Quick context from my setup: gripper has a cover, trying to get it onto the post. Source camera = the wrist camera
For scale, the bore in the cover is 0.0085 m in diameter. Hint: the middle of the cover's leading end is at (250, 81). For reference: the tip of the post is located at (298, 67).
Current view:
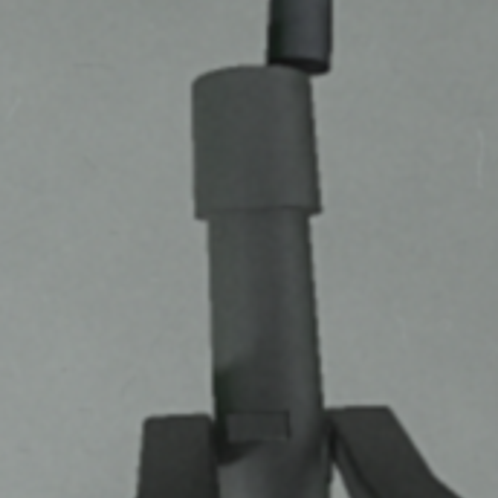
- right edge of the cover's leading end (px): (311, 78)
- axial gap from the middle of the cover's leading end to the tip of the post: 1.7 mm
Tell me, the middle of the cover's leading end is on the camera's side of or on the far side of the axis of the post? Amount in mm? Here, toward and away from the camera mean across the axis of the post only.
far side, 1.4 mm
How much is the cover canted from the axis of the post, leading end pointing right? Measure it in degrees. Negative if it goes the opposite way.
-7
